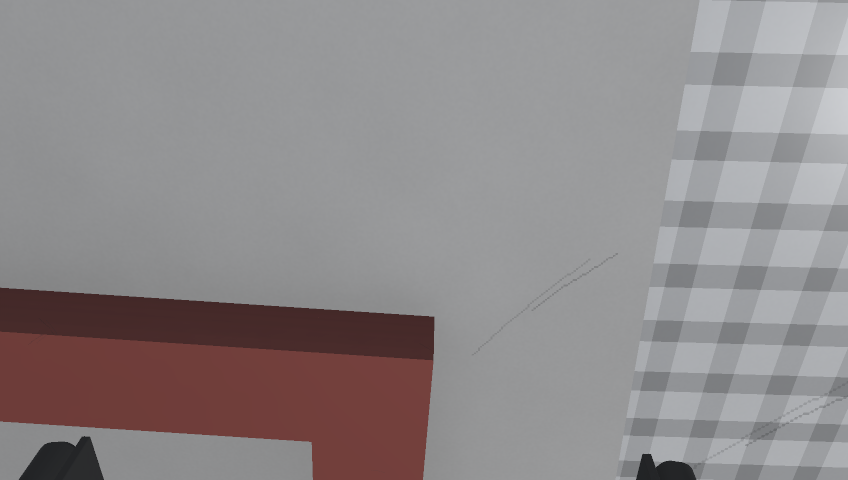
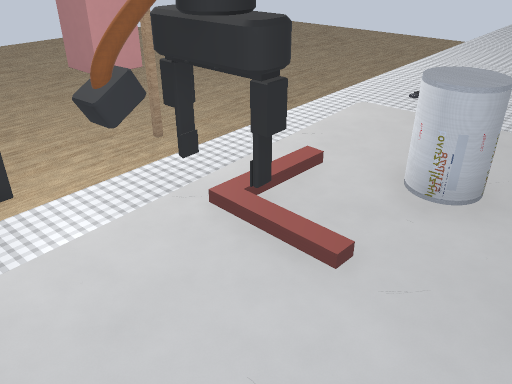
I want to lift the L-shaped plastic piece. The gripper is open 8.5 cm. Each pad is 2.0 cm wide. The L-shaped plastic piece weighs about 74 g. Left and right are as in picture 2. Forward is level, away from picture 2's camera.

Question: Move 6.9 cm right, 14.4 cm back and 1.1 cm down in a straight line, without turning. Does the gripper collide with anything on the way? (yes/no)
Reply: no
